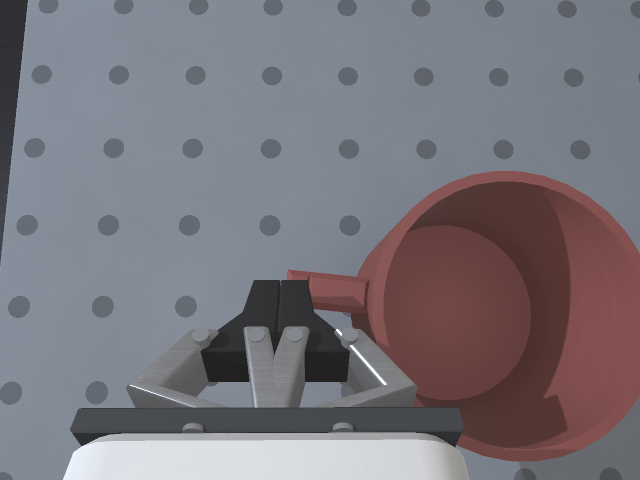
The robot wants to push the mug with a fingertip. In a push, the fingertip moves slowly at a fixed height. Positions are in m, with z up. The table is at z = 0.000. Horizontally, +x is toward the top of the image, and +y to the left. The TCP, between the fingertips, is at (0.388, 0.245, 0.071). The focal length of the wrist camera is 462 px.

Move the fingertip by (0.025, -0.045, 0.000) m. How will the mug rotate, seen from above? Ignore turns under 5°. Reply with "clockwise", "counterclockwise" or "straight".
clockwise

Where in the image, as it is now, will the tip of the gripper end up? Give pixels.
(418, 221)

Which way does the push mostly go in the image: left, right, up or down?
right

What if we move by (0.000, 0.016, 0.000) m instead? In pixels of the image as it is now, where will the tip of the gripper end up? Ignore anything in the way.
(233, 296)

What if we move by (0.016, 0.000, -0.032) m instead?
(287, 258)
